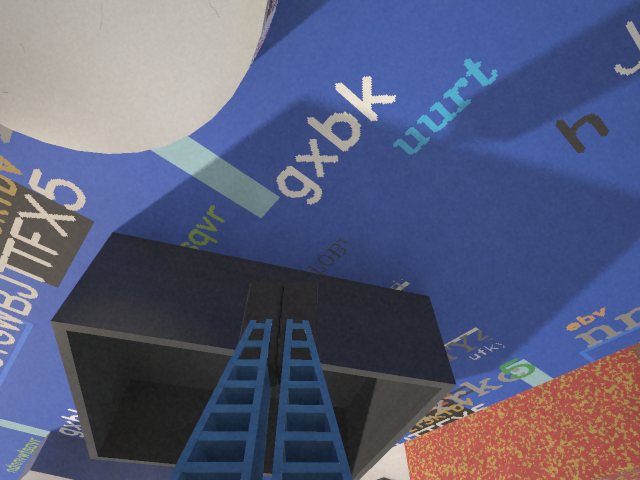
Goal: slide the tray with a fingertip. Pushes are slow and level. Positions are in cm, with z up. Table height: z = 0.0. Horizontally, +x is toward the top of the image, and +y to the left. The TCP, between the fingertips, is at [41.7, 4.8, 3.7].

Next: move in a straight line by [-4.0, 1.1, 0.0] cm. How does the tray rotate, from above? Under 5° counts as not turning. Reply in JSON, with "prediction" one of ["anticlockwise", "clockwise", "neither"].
{"prediction": "neither"}

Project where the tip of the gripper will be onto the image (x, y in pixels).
[262, 361]

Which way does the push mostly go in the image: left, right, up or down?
down

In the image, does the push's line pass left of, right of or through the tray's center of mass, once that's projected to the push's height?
Through it
